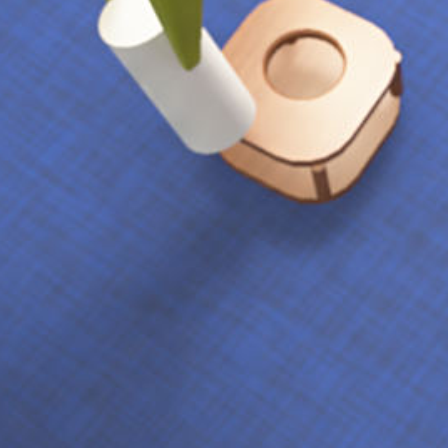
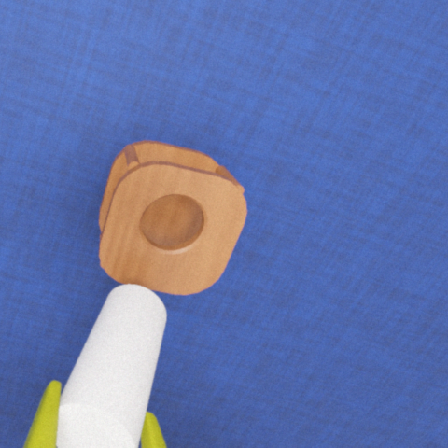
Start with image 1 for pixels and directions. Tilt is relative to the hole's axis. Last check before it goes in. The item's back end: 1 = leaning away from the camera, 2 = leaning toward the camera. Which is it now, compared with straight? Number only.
1
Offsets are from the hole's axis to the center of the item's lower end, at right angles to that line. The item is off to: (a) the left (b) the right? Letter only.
a
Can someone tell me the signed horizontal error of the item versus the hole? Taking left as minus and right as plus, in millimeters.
-30.9 mm
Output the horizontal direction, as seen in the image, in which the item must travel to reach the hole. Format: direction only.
right
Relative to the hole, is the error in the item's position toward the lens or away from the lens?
Toward the lens
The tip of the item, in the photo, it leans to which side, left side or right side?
right
